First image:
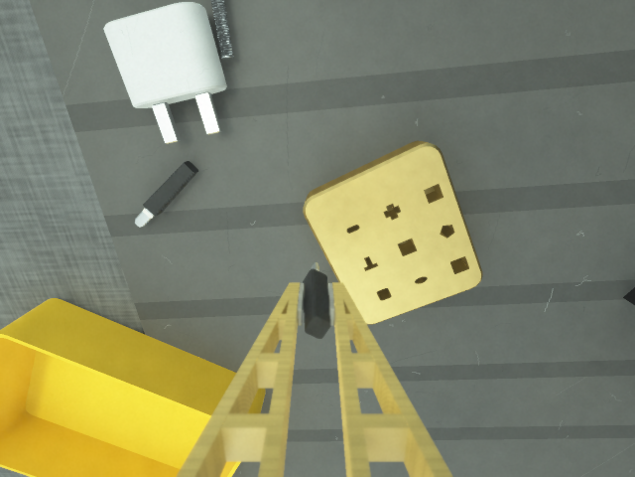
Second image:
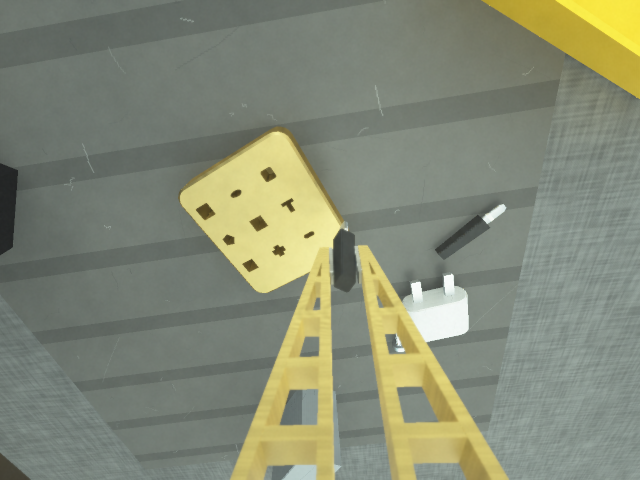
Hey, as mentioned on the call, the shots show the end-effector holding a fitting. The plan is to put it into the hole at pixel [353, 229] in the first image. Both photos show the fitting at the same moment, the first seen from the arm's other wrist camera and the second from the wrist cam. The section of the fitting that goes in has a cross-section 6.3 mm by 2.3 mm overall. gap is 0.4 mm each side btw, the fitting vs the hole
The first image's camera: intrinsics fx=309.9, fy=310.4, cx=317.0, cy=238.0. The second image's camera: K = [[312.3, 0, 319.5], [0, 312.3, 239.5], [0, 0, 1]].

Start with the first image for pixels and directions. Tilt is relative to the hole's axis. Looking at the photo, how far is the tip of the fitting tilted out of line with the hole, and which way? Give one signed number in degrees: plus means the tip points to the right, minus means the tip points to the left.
-4.9°
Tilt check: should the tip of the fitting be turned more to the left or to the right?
right
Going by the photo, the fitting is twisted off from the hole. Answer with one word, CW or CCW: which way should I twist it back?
CW
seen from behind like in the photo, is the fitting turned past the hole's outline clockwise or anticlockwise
anticlockwise
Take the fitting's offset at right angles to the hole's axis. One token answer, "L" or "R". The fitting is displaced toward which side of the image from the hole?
L
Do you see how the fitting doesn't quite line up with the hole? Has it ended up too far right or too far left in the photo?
It's ended up too far left.
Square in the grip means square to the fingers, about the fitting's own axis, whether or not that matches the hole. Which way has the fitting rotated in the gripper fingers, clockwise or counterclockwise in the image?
Clockwise
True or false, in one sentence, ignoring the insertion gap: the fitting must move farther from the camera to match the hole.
False, it must not move farther from the camera.
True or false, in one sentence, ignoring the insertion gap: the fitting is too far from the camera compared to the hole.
True, it is too far from the camera.
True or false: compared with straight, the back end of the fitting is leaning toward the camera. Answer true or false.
true
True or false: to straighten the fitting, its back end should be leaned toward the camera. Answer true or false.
false
